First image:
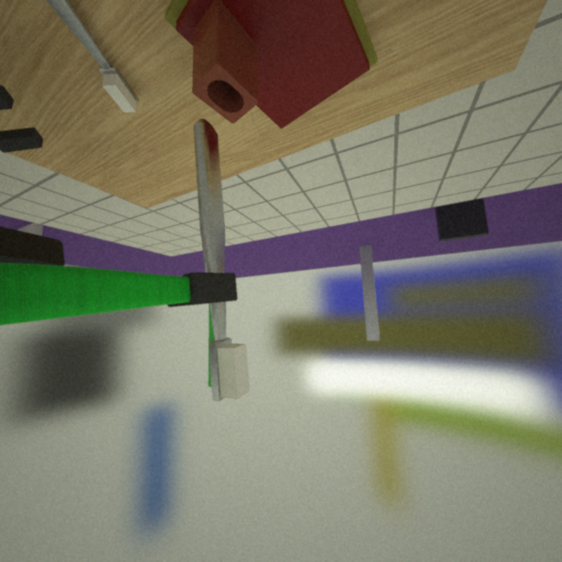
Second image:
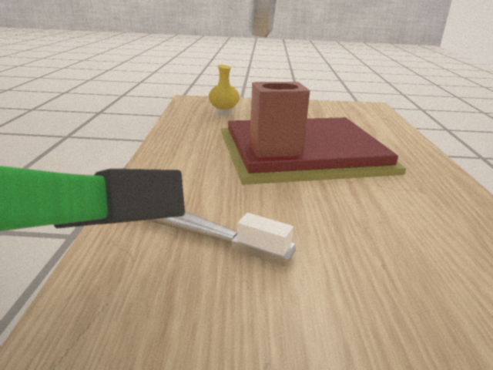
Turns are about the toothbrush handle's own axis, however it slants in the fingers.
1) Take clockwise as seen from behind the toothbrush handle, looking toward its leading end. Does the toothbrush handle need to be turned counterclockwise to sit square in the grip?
yes

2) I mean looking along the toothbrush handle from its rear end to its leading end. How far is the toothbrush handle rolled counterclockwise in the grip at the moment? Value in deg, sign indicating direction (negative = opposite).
-12

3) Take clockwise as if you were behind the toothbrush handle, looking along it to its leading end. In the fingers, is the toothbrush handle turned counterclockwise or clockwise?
clockwise
